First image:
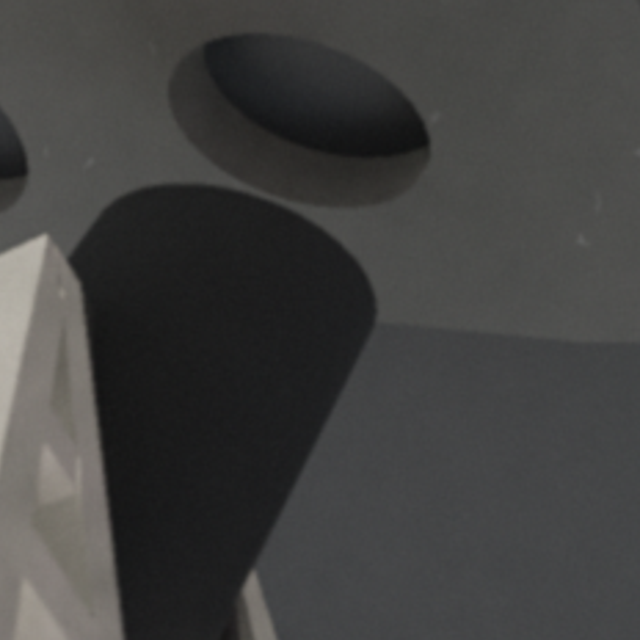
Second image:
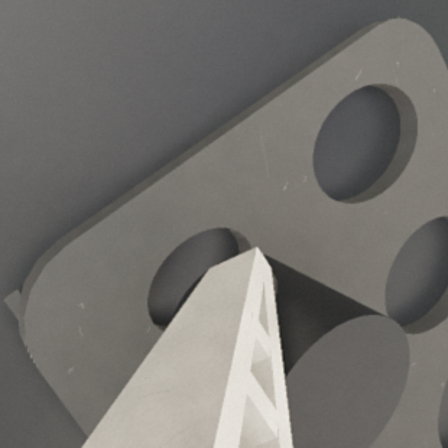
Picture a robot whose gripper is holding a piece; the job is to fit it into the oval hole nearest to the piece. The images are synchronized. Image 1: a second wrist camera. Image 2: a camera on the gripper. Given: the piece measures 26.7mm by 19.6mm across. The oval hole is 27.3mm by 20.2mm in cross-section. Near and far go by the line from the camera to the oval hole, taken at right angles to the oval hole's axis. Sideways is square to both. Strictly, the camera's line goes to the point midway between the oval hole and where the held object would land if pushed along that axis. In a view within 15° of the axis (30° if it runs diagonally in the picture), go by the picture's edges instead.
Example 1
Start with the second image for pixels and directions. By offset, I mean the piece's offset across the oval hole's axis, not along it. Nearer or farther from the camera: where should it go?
farther

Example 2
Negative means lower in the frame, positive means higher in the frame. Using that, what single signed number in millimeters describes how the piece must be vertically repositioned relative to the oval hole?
+3 mm

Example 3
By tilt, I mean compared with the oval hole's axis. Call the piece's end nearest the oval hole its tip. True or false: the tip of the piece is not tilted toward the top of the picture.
False

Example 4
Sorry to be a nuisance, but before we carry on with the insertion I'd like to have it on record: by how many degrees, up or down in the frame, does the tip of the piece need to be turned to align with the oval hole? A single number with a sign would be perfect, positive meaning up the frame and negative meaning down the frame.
-4°

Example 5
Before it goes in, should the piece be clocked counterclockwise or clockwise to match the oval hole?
clockwise
